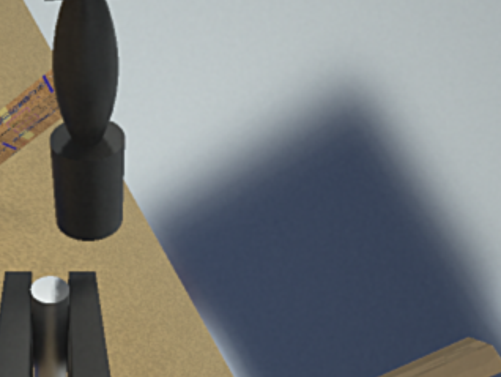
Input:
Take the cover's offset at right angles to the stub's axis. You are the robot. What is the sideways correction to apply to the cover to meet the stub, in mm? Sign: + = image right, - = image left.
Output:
-7.3 mm

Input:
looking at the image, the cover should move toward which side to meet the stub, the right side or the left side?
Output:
the left side

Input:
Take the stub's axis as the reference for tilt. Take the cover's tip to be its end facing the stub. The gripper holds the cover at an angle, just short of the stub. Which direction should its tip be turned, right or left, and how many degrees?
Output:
Left, 4 degrees

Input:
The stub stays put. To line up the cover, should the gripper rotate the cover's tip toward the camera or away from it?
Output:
Rotate the tip 4° toward the camera.

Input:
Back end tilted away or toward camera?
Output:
toward

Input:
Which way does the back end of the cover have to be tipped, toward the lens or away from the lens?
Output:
Away from the lens

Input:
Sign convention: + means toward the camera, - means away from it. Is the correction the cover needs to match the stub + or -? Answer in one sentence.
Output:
The correction is +.

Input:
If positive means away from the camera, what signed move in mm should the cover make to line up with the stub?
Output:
-8.5 mm
